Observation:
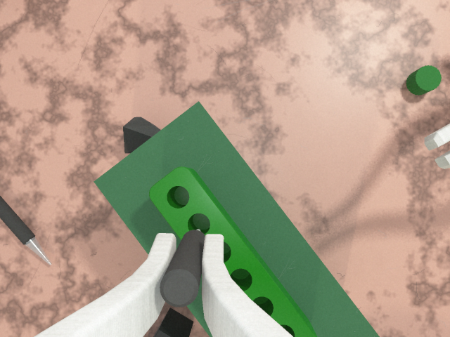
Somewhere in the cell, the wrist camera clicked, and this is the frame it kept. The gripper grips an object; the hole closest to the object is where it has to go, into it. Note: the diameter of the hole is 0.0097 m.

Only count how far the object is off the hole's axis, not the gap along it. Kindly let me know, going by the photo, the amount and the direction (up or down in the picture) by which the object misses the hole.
Down, 1.4 mm
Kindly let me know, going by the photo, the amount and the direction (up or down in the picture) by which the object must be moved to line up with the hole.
Up, 1.4 mm
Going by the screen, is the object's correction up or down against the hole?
The correction is up on the screen.
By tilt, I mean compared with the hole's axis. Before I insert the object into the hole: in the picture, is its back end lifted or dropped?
Dropped
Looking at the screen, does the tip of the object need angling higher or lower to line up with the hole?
Lower
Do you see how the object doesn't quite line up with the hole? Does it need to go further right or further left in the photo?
It needs to go further left.
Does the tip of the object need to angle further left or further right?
Further right
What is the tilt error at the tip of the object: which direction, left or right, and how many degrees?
Left, 2°
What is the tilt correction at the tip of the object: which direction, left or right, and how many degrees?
Right, 2°
